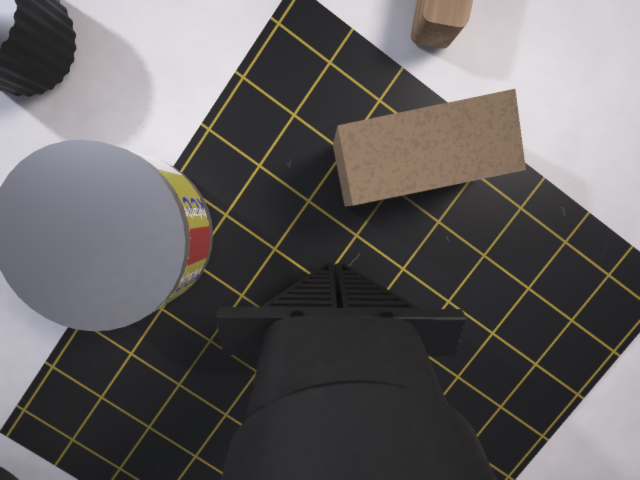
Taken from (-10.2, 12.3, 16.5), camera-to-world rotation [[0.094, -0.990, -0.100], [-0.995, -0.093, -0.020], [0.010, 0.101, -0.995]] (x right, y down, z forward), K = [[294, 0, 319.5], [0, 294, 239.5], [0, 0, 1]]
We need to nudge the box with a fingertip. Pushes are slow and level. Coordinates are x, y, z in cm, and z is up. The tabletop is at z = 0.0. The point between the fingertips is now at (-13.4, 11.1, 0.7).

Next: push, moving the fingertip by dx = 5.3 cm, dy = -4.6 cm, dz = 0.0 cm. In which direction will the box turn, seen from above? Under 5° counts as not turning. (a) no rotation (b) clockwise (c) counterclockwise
c

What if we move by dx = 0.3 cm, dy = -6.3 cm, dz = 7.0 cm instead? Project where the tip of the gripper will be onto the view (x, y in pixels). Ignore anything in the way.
(548, 324)
